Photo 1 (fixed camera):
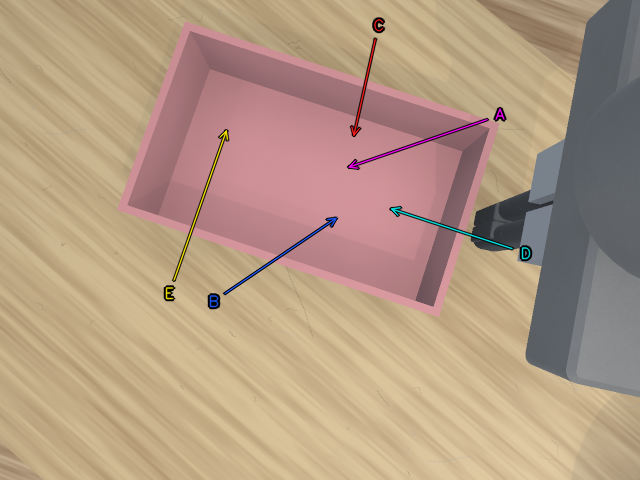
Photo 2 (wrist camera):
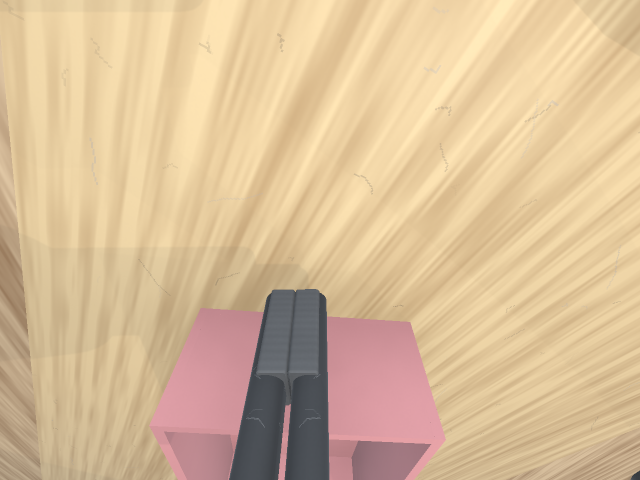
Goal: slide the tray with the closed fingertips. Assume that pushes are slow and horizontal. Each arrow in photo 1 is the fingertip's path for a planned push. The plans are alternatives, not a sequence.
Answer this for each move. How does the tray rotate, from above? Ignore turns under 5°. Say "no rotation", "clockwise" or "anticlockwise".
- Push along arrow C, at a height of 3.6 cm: clockwise
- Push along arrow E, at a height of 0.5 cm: clockwise
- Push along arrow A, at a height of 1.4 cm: clockwise
